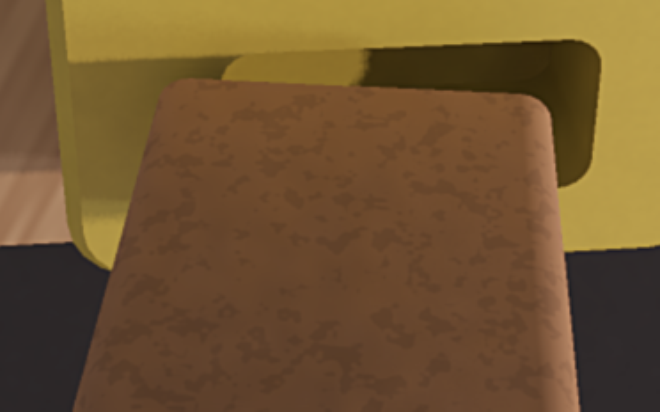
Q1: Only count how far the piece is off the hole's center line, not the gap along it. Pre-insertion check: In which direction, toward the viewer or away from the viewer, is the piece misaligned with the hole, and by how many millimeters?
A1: Toward the viewer, 0.8 mm

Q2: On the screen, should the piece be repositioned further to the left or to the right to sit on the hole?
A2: It should be repositioned further to the right.

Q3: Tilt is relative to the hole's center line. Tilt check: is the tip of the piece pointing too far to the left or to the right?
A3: right

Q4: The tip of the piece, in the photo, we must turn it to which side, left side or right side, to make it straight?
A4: left

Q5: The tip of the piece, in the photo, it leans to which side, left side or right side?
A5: right
